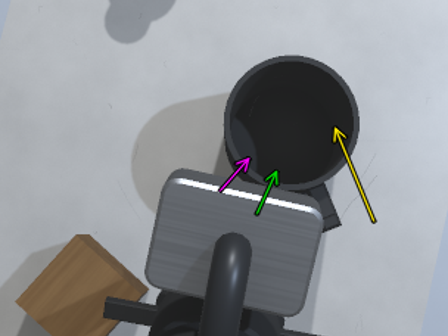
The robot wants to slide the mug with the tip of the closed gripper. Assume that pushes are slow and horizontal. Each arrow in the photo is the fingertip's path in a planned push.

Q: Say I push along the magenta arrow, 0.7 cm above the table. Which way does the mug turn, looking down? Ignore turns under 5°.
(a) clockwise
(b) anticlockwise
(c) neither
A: a
